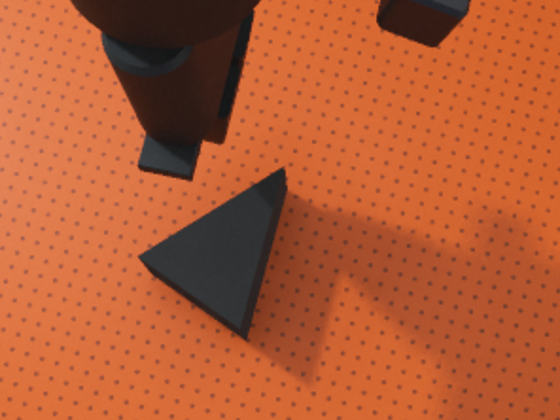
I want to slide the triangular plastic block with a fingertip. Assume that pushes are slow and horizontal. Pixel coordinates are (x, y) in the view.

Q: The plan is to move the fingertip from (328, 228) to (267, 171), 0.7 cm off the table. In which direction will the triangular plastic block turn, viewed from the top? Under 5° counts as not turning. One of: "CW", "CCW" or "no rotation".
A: CCW
